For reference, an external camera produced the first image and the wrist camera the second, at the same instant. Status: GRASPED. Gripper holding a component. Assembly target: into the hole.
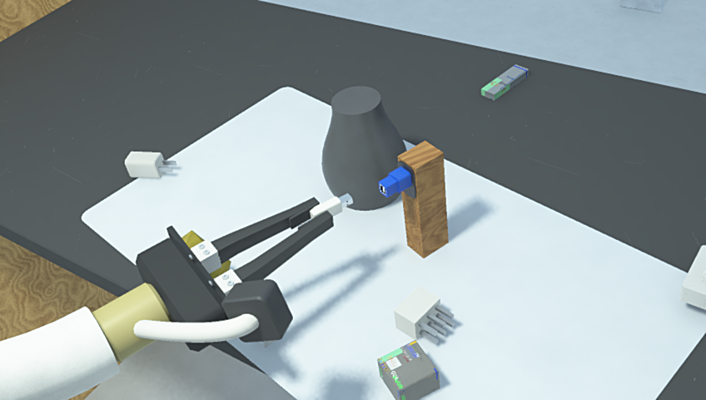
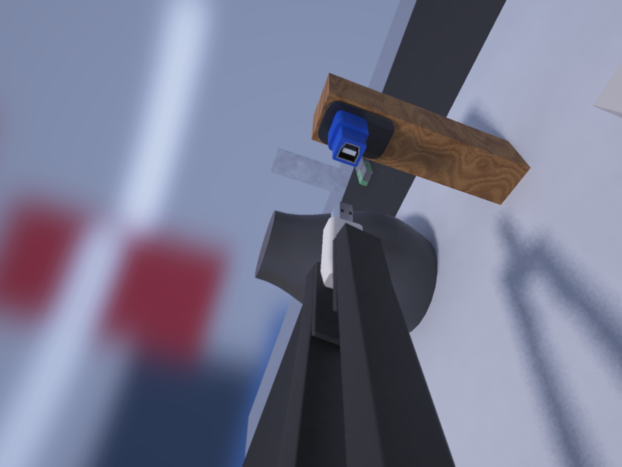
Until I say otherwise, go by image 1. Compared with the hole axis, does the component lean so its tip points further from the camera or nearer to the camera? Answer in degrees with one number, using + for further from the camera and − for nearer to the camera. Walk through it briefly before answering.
If it were straight, the component would be seen about 68° from end-on
It's seen about 71° from end-on
Its rear end leans 71 - 68 = 3° further from the camera, so its tip points nearer to the camera
Answer: -3
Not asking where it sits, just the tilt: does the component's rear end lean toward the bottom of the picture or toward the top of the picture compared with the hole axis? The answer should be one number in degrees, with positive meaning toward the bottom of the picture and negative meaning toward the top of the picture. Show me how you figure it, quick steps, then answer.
Tip at (350, 198)
30 mm back along its center line: (322, 212)
If it were straight, that would be at (323, 214)
The difference has a component of 1.9 px toward the top of the picture
At about 1.11 px/mm, that's 1.9 / 1.11 = 1.7 mm
Its rear end leans asin(1.7 / 30) = 3° that way, so its tip points toward the bottom of the picture
Answer: -3
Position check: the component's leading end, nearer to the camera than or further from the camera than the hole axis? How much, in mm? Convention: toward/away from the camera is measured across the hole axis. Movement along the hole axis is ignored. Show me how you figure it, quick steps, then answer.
Image 1: tip at (350, 198), hole at (383, 189)
Image 2: tip at (343, 209), hole at (349, 152)
Let g be the gap along the axis, d the offset away from image 1's camera, and s the offset downward in image 1
s ≈ -8.0 mm
In image 1 it looks 29.6 mm out along the axis: 0.91 g + 0.41 d = 29.6
In image 2 it looks 23.1 mm out along the axis: 0.45 g + 0.85 d - 0.28 s = 23.1
Solving: g = 28.2 mm, d = 9.6 mm
Answer: Further, 9.6 mm
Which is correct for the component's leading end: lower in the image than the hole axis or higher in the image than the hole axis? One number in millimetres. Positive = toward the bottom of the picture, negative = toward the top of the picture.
-8.0
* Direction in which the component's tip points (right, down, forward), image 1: [0.85, -0.42, 0.33]
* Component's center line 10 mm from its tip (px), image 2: (342, 225)
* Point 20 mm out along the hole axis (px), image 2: (351, 174)
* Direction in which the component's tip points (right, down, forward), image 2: [0.07, -0.68, 0.73]
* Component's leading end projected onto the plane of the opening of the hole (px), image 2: (341, 175)
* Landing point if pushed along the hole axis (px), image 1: (374, 184)
